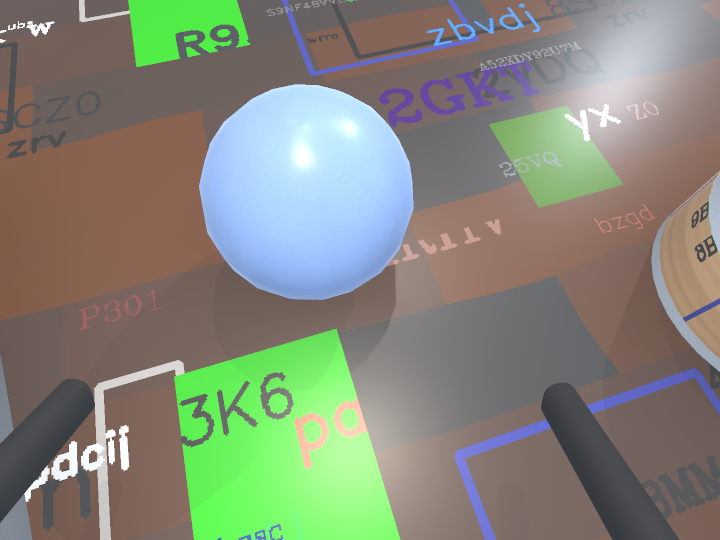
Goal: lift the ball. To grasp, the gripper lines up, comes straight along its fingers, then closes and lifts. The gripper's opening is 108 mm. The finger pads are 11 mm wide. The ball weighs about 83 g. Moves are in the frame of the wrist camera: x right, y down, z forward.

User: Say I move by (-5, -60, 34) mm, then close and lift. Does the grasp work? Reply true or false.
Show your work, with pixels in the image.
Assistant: Open fingertips: (144, 175) and (481, 178)
Their height above the table: 32 mm
Way in: clear.
The fingers overlap it by 38 mm from their tips.
Width at the pads: 63 mm
Once gripped, the pads press on it head-on.
Weight: about 83 g
Center of mass: (309, 197)
The pads can hold that.
Answer: true
